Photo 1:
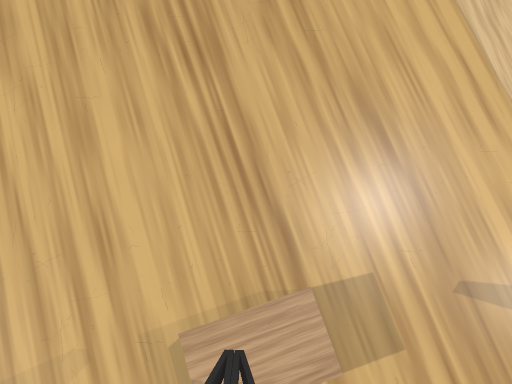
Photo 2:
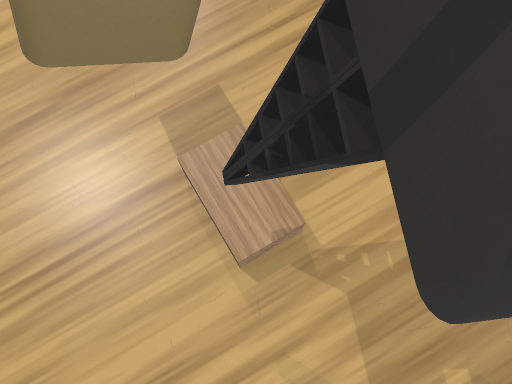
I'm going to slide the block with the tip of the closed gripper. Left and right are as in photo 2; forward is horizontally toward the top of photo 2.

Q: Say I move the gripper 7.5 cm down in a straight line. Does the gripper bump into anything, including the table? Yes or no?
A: Yes
